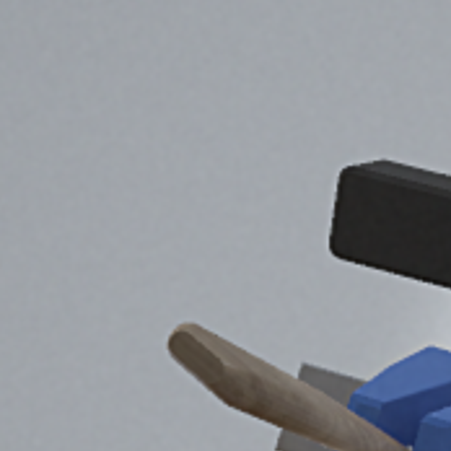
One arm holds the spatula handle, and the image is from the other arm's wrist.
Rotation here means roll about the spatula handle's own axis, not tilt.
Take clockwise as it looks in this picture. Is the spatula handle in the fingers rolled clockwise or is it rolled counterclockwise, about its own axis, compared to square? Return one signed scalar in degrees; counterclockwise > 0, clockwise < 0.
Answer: -22

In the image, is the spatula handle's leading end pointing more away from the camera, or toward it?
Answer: Toward
